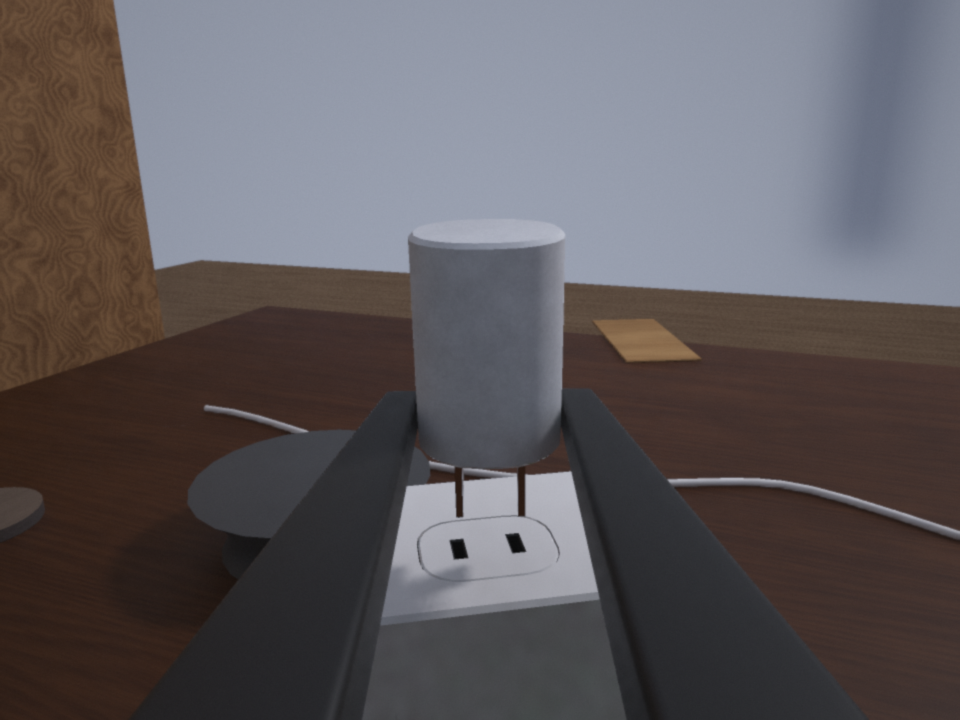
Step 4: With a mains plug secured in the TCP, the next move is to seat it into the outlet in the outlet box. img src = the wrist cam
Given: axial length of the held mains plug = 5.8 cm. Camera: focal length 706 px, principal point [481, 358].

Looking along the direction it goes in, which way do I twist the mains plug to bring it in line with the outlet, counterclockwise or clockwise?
Twist it 9.7° counterclockwise.
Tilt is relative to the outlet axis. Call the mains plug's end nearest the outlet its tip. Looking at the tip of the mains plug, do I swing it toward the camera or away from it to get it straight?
Toward
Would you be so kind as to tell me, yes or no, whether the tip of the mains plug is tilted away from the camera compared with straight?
Yes
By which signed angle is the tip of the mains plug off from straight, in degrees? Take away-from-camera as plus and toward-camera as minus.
+2.9°
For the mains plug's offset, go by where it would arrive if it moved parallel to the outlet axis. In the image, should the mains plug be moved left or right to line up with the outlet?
Left
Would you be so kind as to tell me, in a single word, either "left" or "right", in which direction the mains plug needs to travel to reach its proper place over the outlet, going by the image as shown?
left
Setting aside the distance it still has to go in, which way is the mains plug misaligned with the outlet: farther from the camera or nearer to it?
Nearer
